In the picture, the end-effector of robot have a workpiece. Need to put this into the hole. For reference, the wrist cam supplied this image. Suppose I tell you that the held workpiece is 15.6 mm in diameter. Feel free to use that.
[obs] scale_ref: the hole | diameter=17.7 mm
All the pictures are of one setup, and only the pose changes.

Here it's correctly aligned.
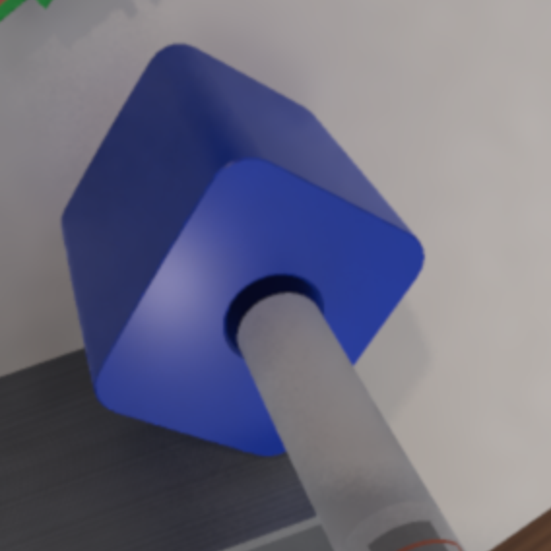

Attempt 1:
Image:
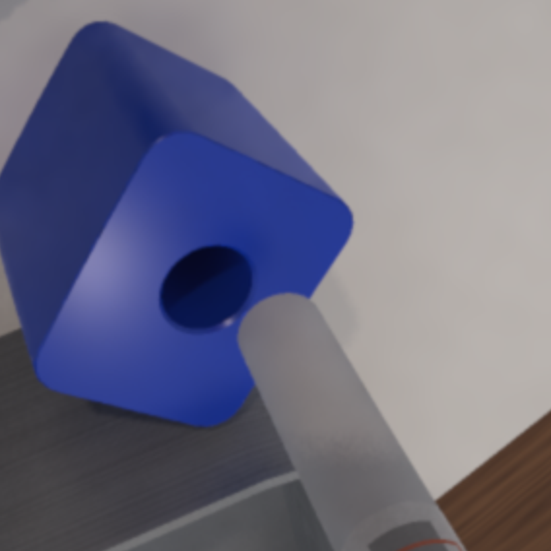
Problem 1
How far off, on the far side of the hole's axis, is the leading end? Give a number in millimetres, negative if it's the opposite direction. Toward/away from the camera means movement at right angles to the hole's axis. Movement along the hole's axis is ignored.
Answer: +6.6

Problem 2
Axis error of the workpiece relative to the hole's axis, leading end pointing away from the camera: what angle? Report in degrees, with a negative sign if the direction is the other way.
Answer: +4

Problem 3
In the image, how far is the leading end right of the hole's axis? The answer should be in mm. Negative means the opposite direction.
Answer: +6.8
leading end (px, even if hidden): [278, 328]
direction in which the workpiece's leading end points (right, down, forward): [-0.43, -0.59, 0.68]
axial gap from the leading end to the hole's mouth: 11.9 mm

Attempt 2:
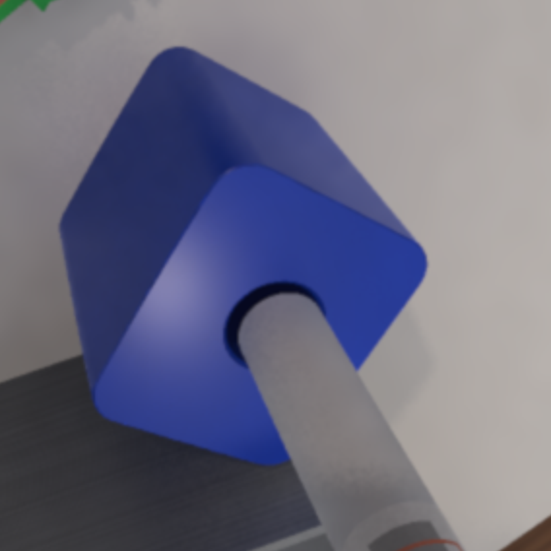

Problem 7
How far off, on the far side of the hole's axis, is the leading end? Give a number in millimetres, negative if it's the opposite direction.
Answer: +0.5

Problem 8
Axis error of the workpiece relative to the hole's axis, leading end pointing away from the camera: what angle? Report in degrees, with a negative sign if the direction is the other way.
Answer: 0

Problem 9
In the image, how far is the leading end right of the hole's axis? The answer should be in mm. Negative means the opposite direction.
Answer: +0.6
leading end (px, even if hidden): [279, 328]
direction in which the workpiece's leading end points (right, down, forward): [-0.43, -0.59, 0.68]
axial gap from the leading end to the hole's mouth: 0.2 mm

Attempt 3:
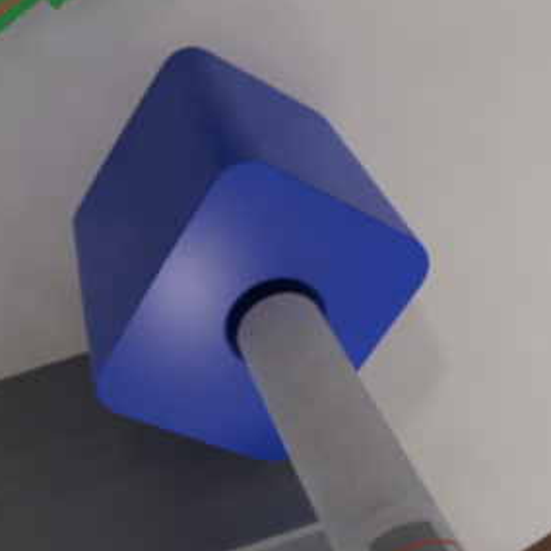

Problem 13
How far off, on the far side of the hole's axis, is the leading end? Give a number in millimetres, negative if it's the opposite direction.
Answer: -0.2

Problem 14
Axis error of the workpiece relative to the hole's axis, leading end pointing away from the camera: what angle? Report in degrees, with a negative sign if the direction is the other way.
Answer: -1

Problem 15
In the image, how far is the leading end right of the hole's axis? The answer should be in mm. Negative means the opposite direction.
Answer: +0.1
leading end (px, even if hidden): [278, 328]
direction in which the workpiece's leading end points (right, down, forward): [-0.43, -0.59, 0.68]
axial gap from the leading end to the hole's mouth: 1.9 mm

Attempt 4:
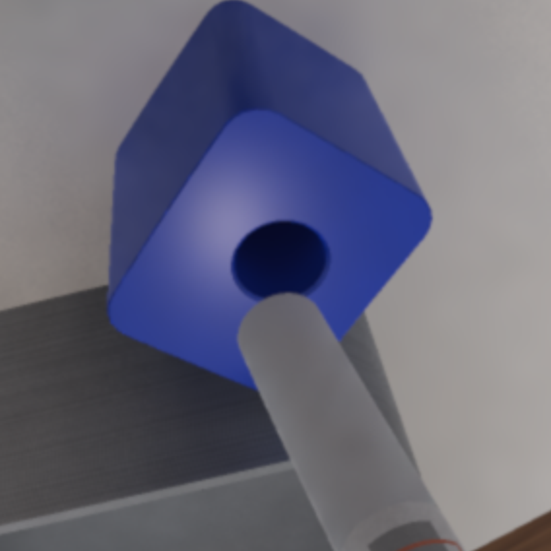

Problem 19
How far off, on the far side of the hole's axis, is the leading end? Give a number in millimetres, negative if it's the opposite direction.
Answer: +2.4

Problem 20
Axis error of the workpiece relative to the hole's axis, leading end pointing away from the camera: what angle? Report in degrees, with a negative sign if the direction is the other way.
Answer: +1

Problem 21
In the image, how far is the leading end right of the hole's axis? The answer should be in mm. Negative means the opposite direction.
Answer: -3.0
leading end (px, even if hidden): [278, 328]
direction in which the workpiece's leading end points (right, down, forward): [-0.43, -0.59, 0.68]
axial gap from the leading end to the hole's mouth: 16.4 mm
